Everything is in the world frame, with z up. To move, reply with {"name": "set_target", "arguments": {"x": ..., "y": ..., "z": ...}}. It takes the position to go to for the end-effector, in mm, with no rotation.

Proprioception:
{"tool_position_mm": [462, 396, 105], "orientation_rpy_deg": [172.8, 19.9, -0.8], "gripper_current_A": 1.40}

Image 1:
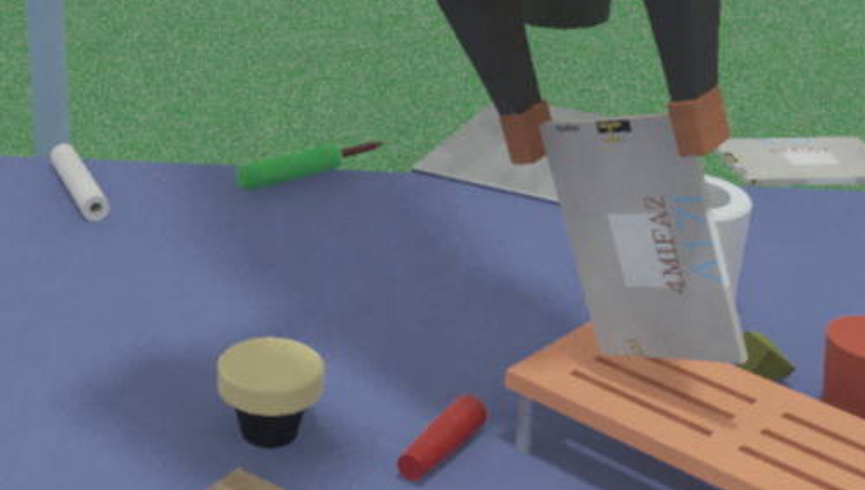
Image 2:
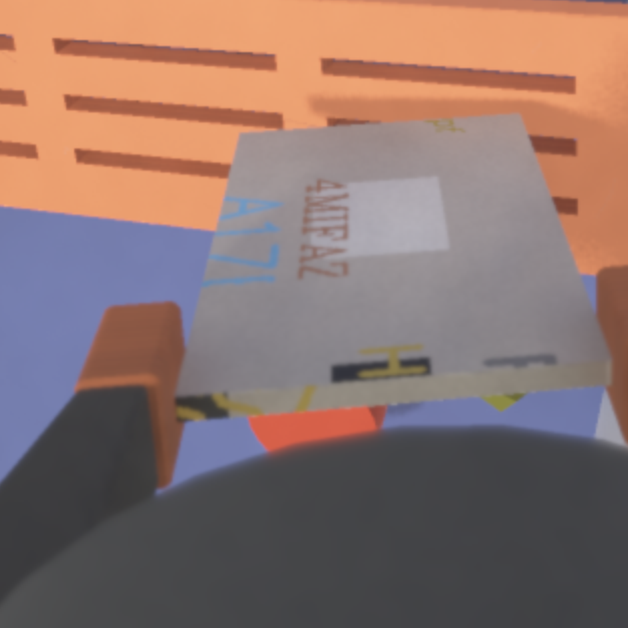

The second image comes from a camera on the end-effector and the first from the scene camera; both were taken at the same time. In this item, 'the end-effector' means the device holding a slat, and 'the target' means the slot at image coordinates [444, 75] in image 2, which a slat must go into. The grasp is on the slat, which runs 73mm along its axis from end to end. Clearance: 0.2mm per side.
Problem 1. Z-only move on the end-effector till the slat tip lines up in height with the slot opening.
{"name": "set_target", "arguments": {"x": 462, "y": 396, "z": 88}}
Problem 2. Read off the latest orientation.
[172.8, 19.9, -0.8]
